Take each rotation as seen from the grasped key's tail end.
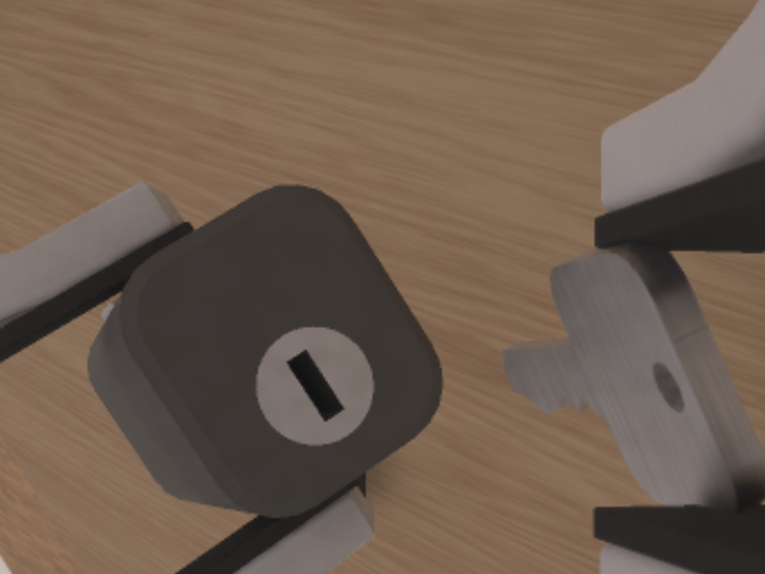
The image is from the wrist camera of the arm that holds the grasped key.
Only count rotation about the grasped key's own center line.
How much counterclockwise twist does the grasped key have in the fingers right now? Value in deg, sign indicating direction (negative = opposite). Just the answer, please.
26
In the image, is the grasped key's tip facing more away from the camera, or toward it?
away
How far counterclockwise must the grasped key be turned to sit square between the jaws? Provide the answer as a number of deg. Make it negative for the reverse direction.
-26
